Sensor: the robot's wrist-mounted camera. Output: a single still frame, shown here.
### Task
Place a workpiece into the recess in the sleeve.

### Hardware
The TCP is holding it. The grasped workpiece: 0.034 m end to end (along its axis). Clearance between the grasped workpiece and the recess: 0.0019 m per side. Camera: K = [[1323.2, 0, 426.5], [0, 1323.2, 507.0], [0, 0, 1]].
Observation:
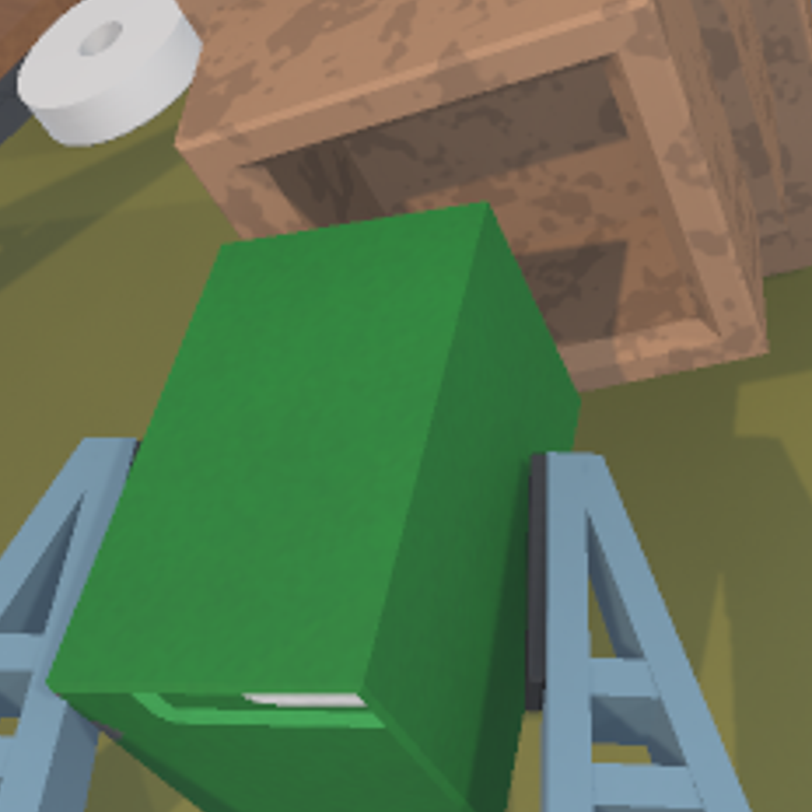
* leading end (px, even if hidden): [408, 320]
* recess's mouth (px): [489, 259]
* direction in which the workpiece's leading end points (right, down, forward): [0.20, -0.82, 0.53]
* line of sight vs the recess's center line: 45°
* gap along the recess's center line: 3 mm
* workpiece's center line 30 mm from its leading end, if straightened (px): [360, 711]
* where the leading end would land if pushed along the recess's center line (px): [412, 289]
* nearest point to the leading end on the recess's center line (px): [486, 291]
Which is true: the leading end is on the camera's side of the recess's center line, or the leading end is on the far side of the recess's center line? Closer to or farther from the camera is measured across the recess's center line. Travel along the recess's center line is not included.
far side
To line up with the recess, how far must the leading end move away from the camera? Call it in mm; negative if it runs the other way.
-4
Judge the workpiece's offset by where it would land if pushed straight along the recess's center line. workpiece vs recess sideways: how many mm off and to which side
5 mm, left
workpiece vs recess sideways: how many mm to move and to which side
5 mm, right
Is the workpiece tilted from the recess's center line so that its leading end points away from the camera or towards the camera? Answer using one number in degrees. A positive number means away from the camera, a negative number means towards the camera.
-2
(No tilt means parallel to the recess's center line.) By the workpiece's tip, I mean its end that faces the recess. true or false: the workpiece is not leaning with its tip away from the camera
true
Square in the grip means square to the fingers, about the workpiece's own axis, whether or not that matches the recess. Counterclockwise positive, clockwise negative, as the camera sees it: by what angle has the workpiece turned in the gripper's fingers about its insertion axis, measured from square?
22°
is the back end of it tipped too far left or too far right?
left
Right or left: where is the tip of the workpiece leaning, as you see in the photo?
right
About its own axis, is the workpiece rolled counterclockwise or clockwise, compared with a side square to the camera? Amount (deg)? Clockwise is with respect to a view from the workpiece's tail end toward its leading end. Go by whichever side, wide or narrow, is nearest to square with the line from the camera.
counterclockwise, 34°
